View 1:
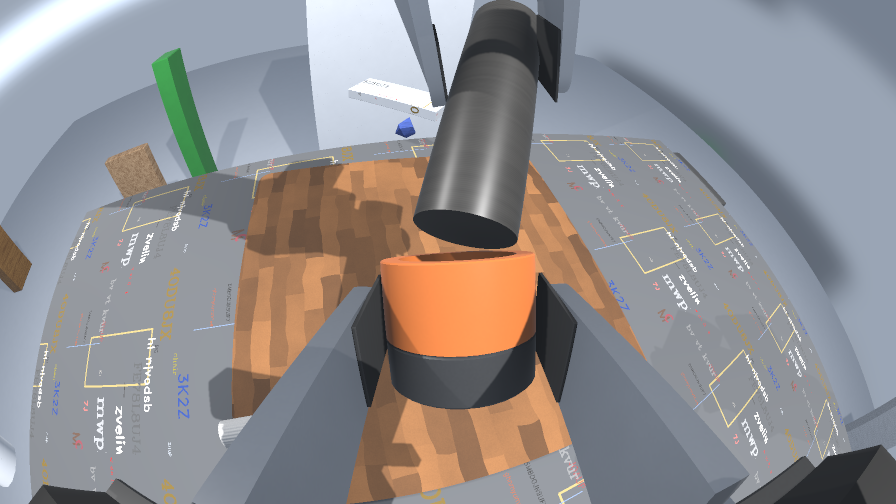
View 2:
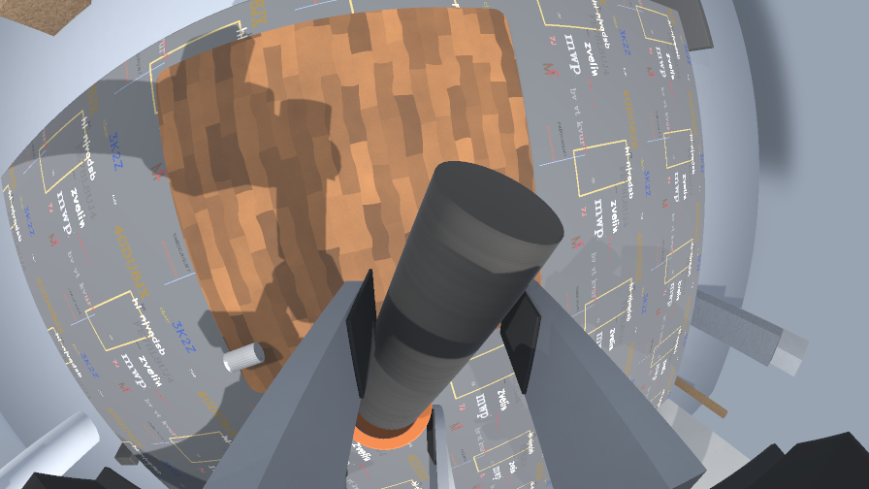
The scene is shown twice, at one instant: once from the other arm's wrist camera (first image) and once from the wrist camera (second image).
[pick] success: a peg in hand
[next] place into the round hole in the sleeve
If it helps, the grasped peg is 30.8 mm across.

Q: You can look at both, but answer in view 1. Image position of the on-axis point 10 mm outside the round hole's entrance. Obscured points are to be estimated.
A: (455, 220)
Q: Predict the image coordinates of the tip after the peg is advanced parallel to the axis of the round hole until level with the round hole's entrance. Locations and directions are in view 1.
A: (465, 254)
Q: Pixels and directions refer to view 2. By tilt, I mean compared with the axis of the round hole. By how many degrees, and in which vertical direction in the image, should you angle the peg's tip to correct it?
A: 18° up
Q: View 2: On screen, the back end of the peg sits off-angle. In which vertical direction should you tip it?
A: Down
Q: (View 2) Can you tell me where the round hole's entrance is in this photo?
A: (382, 402)
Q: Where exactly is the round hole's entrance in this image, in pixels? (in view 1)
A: (457, 255)
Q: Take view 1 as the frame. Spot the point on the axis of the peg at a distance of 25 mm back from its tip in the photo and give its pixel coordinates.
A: (480, 158)
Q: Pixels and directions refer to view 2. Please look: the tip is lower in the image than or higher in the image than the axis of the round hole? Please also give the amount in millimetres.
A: 2 mm higher
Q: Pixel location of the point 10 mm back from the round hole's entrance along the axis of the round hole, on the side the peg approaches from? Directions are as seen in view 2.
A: (381, 400)
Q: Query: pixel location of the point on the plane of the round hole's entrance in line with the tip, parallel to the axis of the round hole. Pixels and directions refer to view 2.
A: (388, 397)
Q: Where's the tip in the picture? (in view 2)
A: (388, 395)
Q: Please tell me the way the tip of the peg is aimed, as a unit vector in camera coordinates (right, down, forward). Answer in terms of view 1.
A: [-0.22, 0.95, -0.23]
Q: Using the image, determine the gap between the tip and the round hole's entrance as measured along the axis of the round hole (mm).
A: 7
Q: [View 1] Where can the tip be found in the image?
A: (464, 231)
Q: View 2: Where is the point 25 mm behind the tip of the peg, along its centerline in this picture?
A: (404, 369)
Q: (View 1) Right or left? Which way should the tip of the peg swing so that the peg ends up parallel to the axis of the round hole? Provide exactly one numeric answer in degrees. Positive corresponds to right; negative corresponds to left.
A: 15
